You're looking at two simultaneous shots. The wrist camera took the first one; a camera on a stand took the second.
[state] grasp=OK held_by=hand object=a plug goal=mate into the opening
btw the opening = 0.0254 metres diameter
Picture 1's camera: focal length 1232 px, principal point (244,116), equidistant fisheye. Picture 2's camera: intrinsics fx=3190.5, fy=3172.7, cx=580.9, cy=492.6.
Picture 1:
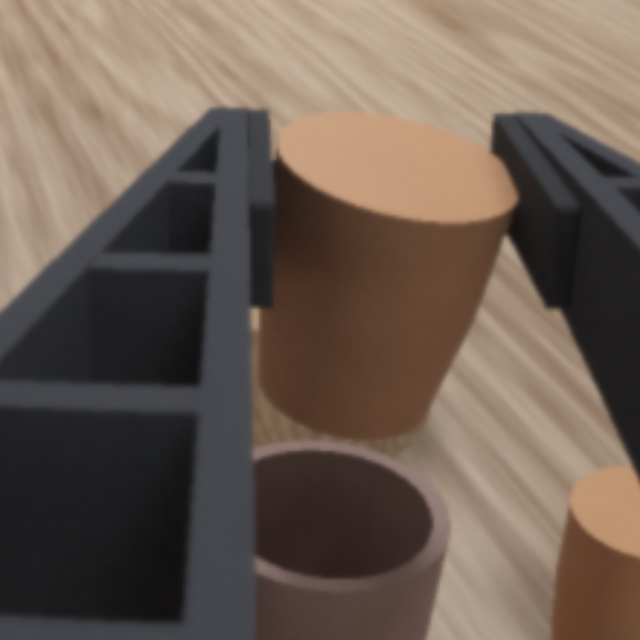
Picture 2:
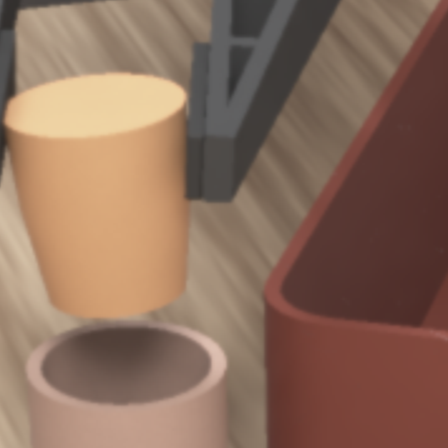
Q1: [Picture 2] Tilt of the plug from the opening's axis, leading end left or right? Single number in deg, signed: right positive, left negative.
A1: +5
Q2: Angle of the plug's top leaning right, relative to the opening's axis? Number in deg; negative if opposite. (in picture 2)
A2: -5
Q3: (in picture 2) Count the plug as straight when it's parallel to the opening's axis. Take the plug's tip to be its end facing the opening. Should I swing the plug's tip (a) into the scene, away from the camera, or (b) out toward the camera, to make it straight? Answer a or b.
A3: a
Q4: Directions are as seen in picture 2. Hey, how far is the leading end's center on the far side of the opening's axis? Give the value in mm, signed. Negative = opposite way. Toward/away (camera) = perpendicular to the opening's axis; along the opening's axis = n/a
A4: -4.4
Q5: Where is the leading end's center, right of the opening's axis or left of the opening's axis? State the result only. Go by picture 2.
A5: Left
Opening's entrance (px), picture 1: (326,510)
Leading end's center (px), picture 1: (343,386)
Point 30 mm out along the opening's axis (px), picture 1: (359,285)
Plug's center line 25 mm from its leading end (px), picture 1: (391,194)
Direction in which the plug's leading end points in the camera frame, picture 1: [-0.17, 0.91, 0.38]
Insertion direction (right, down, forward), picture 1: [-0.08, 0.94, 0.32]
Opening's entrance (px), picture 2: (126,364)
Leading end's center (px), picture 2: (117,290)
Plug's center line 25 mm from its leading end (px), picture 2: (96,129)
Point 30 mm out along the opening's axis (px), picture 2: (118,182)
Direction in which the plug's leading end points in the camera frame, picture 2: [0.05, 0.89, 0.45]
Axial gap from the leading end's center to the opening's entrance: 14.7 mm
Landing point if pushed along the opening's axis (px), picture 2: (121,378)
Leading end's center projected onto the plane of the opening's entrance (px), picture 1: (328,488)
